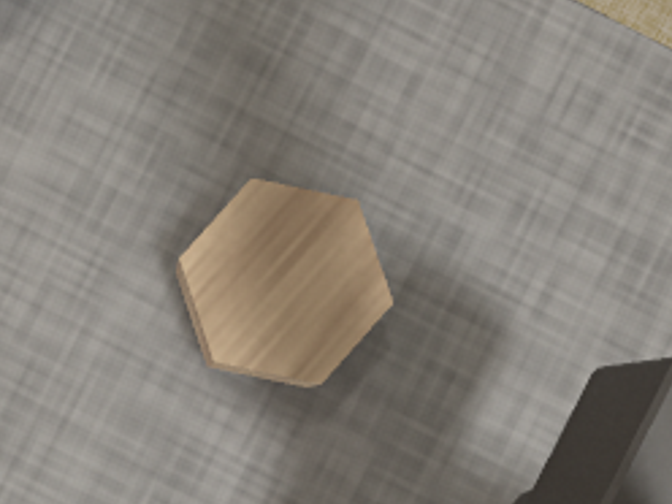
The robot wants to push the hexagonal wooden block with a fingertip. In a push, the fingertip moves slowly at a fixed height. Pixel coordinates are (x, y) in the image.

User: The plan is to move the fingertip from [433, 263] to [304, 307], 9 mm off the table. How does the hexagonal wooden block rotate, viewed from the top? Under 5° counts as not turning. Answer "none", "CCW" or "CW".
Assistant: CW
